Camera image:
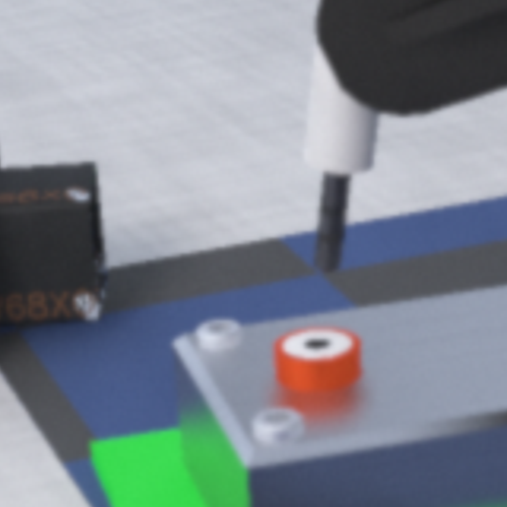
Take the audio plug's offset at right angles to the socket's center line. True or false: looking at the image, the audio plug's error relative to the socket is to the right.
True
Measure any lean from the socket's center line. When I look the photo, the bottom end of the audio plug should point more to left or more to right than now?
right
